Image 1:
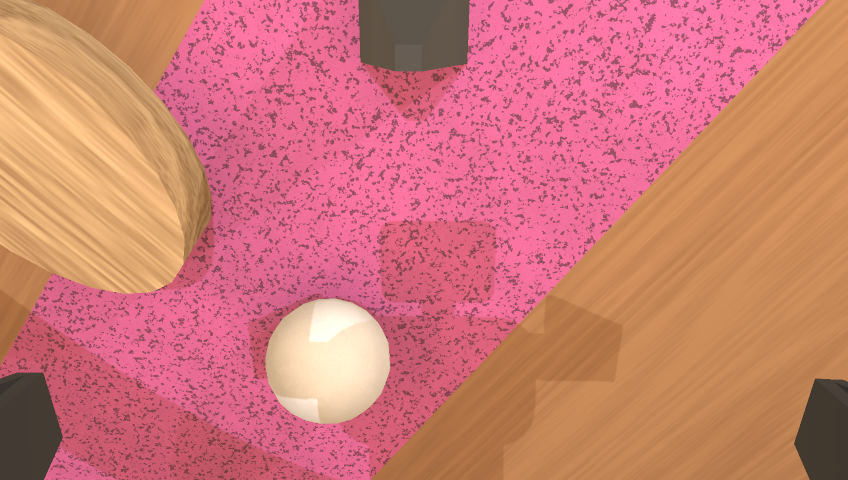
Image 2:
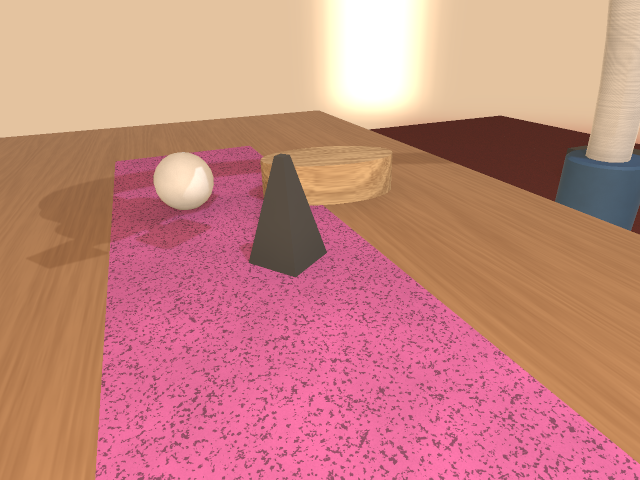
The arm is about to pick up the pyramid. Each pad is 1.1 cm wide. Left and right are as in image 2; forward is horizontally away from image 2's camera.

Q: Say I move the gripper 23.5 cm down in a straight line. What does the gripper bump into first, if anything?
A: The pyramid
